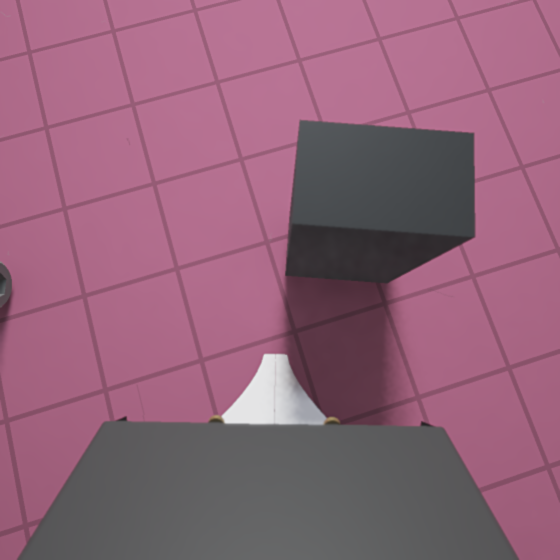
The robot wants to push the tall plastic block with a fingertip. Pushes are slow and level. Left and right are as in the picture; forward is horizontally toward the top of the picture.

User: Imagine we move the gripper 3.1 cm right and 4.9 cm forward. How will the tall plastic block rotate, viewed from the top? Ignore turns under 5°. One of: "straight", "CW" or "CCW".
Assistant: straight

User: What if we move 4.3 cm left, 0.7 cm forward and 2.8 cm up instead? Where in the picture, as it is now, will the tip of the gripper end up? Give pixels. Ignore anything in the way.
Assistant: [165, 343]
